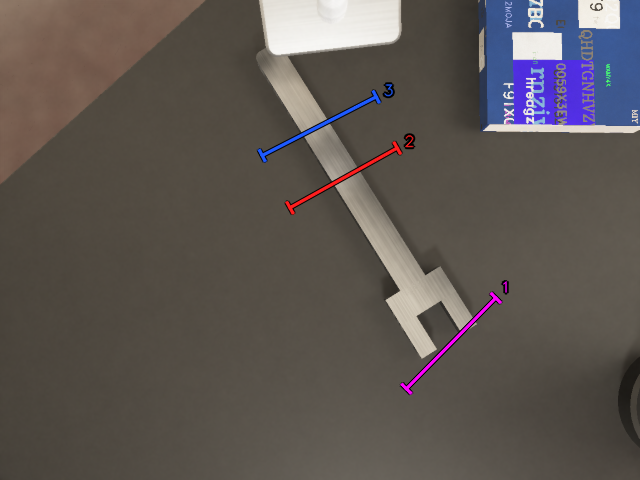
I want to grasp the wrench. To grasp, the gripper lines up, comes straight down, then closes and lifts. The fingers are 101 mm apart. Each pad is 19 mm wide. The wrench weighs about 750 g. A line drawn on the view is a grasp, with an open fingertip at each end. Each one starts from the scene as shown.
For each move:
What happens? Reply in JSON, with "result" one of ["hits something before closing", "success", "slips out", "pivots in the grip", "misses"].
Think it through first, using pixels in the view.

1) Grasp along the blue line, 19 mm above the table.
Open fingertips: (262, 155) and (376, 96)
Way in: clear.
Between the pads: nothing. They close 6 mm short of it.
Answer: {"result": "misses"}

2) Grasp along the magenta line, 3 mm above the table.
Open fingertips: (406, 388) and (495, 297)
Way in: clear.
The fingers overlap it by 11 mm from their tips.
Width at the pads: 51 mm
Once gripped, the pads press on it about 10° from head-on.
Weight: about 750 g
Center of mass: (363, 206), 122 mm horizontally from the middle of where it's gripped
That's more twist than the pads can resist.
Answer: {"result": "pivots in the grip"}
